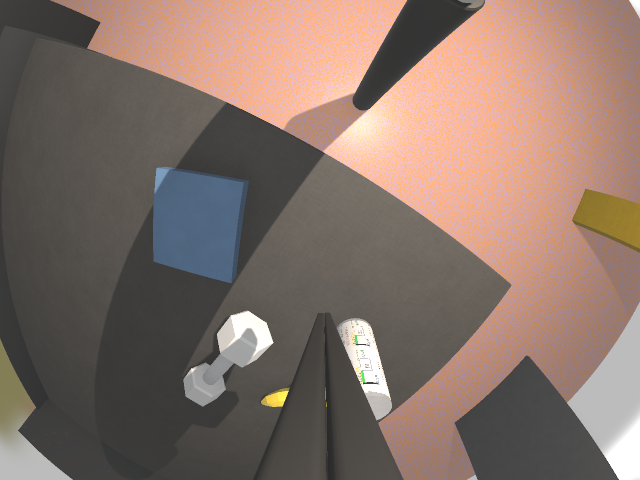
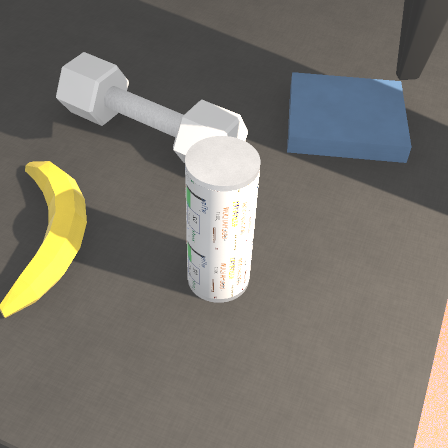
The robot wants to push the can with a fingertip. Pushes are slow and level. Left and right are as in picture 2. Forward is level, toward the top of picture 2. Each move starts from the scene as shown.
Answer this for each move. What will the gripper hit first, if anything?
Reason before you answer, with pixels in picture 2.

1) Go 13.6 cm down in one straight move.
Path of the gripper's tip: [407, 77] to [370, 206]
Height above the table: 16.4 cm to 2.8 cm
Nothing is in the way.
Answer: Nothing

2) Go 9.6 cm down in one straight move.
Path of the gripper's tip: [407, 77] to [379, 173]
Height above the table: 16.4 cm to 6.8 cm
Nothing is in the way.
Answer: Nothing
